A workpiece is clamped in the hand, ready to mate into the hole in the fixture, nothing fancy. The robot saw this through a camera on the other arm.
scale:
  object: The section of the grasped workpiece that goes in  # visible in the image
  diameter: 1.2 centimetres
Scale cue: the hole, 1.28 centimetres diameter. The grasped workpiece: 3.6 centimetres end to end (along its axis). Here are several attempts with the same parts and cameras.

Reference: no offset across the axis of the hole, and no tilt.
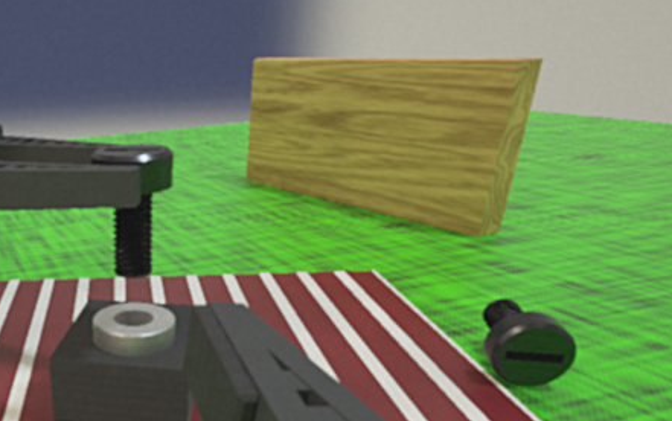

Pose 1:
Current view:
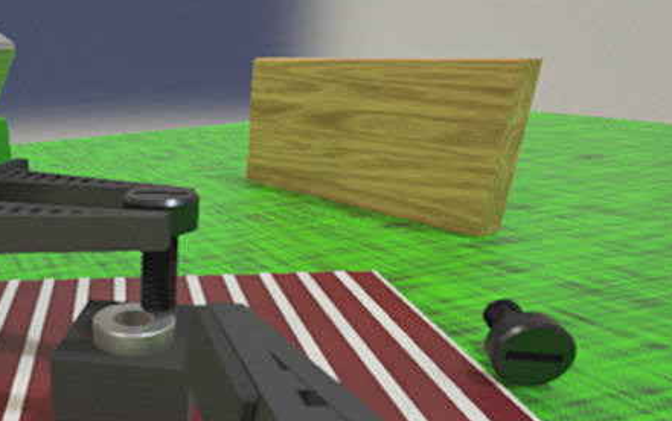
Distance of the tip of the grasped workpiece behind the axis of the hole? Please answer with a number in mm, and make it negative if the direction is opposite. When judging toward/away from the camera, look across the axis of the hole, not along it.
5.0
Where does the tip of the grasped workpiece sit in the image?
(158, 306)
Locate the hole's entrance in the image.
(133, 318)
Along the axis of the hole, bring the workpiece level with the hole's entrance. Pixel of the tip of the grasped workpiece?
(158, 311)

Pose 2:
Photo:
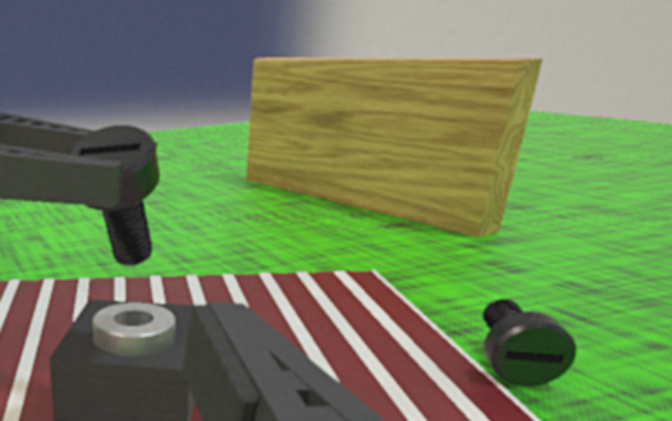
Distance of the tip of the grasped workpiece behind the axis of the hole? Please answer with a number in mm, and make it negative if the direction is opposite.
-3.5
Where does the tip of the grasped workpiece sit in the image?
(133, 253)
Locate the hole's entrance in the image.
(133, 318)
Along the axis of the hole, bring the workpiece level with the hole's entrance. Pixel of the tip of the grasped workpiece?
(134, 322)

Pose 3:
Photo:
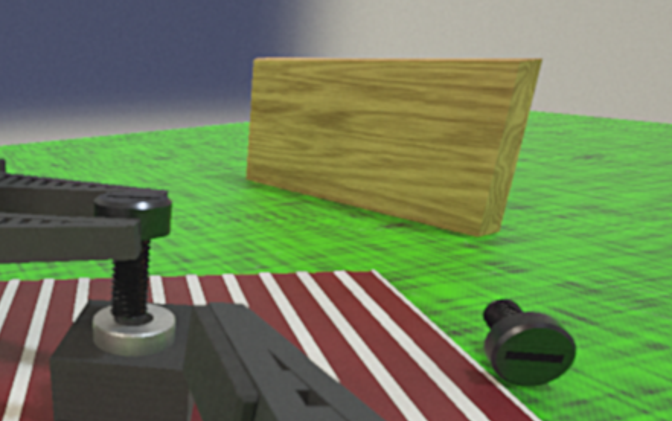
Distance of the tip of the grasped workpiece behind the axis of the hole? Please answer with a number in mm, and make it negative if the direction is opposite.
-0.4
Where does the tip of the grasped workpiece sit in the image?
(128, 314)
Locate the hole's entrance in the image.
(133, 318)
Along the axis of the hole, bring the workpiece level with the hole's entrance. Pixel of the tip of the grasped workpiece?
(128, 318)

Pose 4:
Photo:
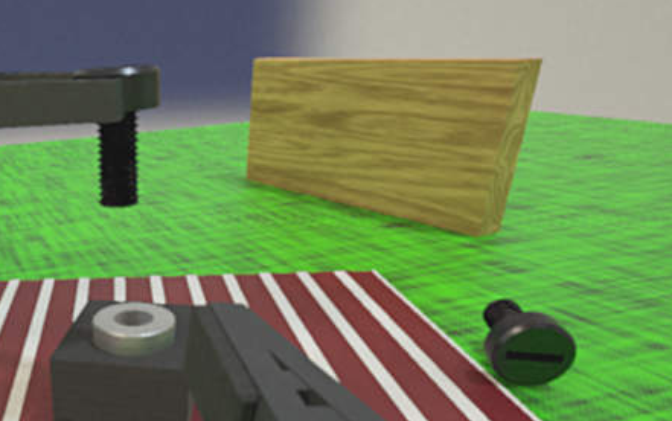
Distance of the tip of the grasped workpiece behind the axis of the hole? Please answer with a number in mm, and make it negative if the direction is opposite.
-0.5
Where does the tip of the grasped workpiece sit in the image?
(119, 203)
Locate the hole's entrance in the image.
(133, 318)
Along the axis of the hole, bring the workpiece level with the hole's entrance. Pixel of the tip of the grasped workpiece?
(121, 318)
